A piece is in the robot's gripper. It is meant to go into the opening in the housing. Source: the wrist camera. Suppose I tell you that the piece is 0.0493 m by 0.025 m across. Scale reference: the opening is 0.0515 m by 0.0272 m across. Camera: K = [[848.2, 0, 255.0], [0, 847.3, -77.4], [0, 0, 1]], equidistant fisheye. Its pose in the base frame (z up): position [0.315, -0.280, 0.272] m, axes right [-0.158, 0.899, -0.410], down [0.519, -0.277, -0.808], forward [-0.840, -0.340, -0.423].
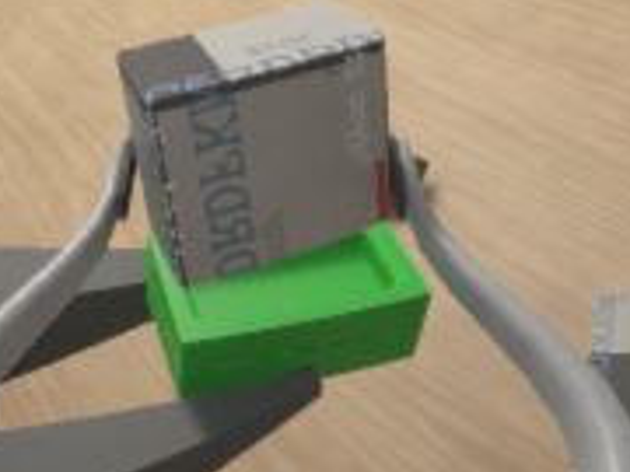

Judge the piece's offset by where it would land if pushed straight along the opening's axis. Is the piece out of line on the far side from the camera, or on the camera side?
On the camera side, 16.1 mm.
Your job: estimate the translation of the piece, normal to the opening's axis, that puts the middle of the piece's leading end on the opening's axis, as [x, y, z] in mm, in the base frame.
[-16.0, 2.5, -4.7]
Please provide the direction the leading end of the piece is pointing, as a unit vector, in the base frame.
[0.24, -0.26, -0.93]
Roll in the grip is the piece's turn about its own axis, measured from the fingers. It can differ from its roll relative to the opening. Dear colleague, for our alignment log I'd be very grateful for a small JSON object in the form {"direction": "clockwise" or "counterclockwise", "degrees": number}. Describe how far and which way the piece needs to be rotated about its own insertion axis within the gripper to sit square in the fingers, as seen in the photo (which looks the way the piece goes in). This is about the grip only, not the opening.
{"direction": "clockwise", "degrees": 20.9}
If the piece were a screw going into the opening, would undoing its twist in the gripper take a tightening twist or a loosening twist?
It would take a tightening twist of 20.9 degrees.
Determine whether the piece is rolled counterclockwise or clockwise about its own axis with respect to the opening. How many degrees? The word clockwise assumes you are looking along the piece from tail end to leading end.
3.6 degrees counterclockwise
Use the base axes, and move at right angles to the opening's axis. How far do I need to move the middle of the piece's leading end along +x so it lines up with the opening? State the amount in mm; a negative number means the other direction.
-16.0
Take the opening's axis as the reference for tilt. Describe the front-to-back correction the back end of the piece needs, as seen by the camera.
Leaning toward the camera
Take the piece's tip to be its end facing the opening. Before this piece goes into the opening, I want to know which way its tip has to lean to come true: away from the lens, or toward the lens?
Away from the lens
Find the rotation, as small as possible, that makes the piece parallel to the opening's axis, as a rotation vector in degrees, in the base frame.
[-11, 2, -4]
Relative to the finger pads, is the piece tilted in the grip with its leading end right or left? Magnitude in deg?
6.2 degrees right
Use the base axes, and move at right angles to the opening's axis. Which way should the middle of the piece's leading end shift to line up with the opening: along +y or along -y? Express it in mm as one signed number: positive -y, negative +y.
-2.5
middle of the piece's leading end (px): (270, 224)
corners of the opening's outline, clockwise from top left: (175, 243), (359, 214), (400, 281), (201, 319)
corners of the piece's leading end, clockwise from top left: (148, 225), (346, 166), (396, 218), (179, 290)
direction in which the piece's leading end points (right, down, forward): [0.11, 0.95, 0.28]
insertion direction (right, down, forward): [-0.07, 0.93, 0.37]
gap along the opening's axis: 27.4 mm
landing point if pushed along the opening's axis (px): (260, 306)
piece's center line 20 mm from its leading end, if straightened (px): (278, 153)
